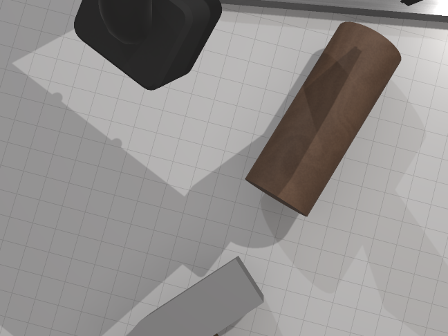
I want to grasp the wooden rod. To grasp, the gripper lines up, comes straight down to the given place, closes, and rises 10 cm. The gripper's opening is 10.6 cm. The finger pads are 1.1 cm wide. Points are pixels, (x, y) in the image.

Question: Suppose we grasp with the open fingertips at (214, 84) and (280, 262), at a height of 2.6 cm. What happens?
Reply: It slips out as the fingers close.
